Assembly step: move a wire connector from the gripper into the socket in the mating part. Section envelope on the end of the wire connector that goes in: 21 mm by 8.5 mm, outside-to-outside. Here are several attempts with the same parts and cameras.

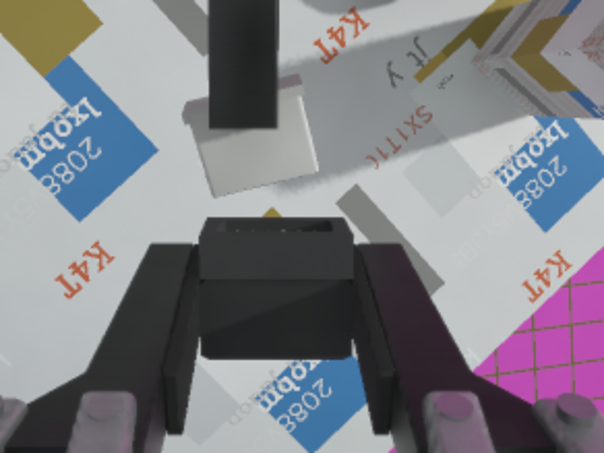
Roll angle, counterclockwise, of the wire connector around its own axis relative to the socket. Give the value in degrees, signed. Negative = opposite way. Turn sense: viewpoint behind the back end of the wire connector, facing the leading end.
0
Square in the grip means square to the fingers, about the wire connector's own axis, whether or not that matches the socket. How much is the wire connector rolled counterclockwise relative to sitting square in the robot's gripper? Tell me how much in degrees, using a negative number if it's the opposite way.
-2
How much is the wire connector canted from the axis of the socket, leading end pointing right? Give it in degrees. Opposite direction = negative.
14

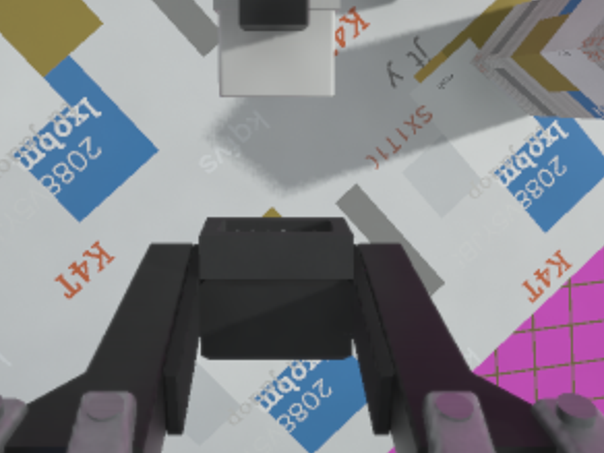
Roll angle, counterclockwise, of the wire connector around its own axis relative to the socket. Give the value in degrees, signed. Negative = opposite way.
0
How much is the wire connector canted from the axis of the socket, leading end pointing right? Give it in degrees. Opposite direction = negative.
0

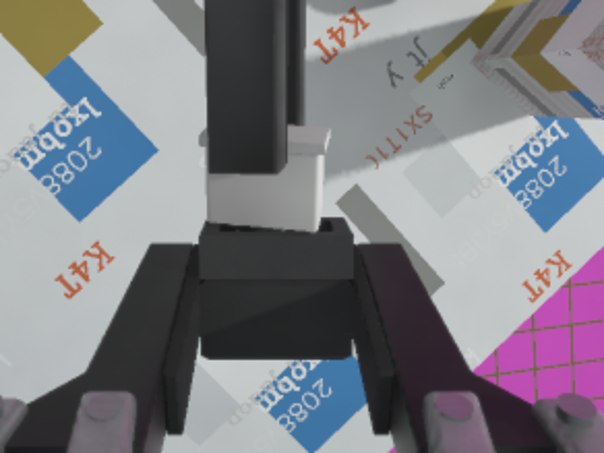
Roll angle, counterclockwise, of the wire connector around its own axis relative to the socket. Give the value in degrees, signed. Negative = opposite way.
-11
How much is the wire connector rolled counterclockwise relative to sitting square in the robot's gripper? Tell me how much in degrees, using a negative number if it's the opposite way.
0
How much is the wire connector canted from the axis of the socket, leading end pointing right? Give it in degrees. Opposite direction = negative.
0

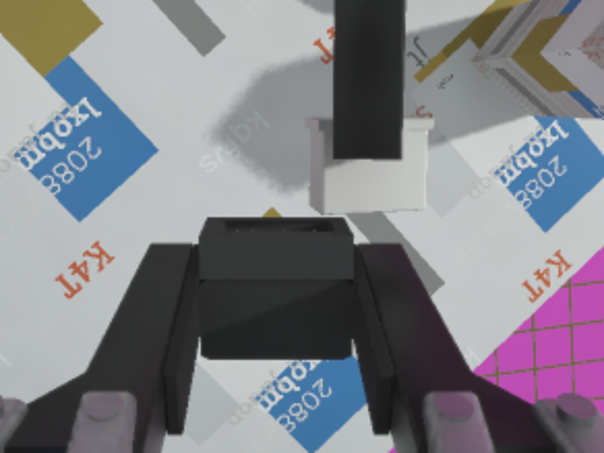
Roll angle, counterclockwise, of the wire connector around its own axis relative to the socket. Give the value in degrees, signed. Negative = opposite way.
12
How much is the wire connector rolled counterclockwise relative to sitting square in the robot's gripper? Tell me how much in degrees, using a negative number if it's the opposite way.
20
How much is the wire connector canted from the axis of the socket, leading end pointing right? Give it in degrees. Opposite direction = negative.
0

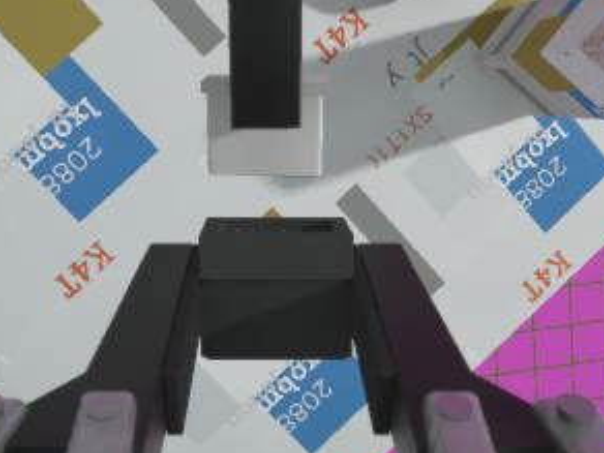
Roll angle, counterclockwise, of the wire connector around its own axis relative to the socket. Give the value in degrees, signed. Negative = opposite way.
-5
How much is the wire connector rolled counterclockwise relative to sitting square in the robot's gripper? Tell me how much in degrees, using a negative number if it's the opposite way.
-7
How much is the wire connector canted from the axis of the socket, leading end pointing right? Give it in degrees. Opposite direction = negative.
0

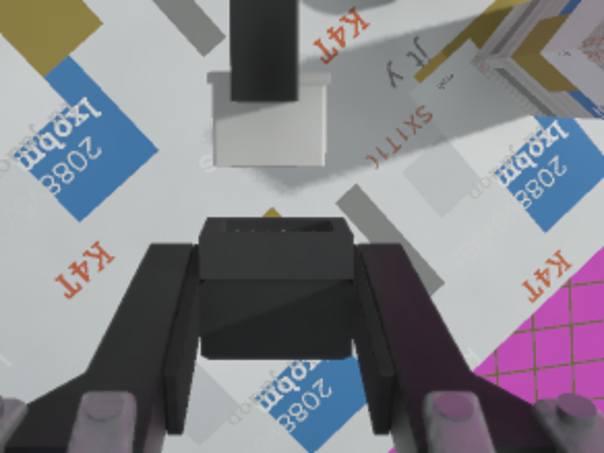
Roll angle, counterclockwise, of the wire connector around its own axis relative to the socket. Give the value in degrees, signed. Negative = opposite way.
-1
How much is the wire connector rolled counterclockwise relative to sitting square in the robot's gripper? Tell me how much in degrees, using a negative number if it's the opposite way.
0
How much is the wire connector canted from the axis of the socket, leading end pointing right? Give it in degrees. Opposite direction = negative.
0

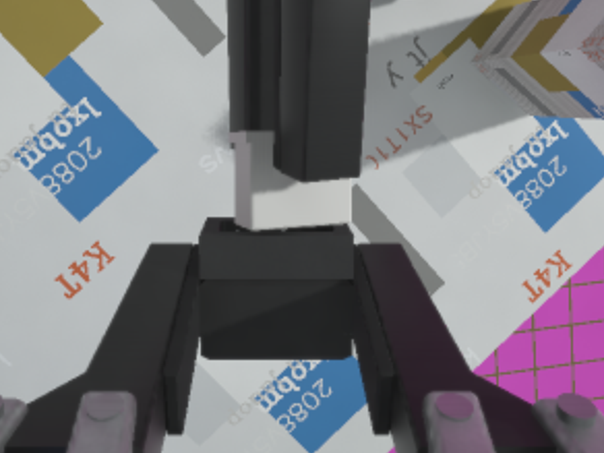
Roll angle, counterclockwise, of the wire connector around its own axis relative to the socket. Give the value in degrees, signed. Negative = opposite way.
24
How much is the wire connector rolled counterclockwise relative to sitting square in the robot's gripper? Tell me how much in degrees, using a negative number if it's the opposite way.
0
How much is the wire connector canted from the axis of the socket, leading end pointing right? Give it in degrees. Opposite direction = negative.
0

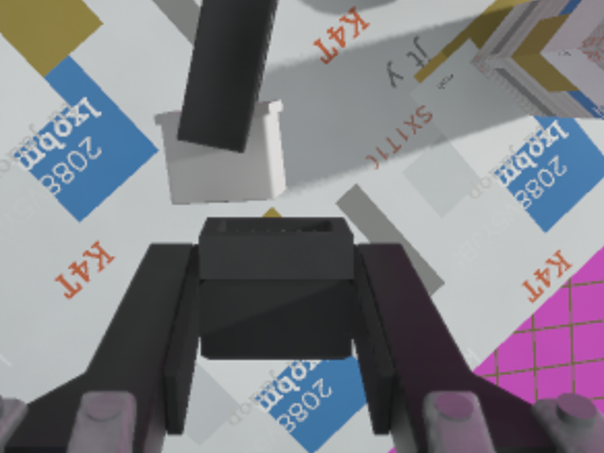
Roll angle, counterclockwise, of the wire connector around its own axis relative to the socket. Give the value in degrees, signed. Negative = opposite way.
-16
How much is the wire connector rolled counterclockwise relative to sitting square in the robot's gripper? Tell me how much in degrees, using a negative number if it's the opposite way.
-16
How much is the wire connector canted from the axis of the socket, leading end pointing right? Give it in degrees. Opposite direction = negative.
7
